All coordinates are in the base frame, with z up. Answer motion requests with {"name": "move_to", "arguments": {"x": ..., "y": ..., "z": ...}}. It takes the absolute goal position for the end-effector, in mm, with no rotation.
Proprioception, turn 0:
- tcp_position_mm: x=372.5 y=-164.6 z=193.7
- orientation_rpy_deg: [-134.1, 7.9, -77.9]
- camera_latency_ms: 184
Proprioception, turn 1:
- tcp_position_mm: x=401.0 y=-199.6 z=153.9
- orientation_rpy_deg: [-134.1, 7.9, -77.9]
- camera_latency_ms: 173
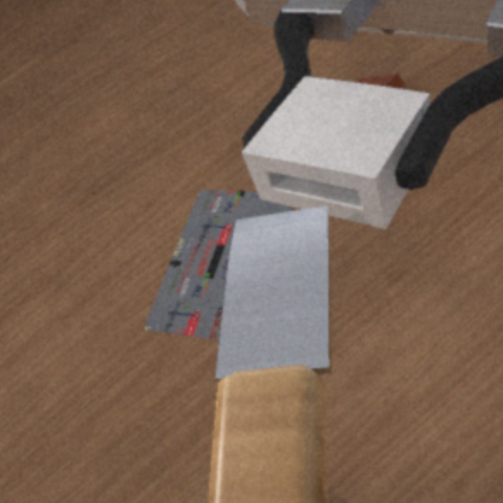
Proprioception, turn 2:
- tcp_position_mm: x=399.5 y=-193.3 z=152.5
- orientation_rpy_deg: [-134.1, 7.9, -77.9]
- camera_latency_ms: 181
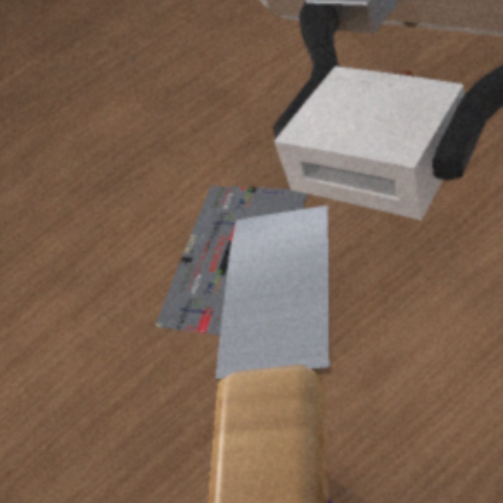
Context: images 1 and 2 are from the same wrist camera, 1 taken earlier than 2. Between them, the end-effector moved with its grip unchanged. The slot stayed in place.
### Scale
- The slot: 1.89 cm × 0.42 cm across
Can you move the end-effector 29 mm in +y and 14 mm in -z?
{"name": "move_to", "arguments": {"x": 399.5, "y": -164.3, "z": 138.5}}
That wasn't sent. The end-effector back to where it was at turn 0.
{"name": "move_to", "arguments": {"x": 372.5, "y": -164.6, "z": 193.7}}
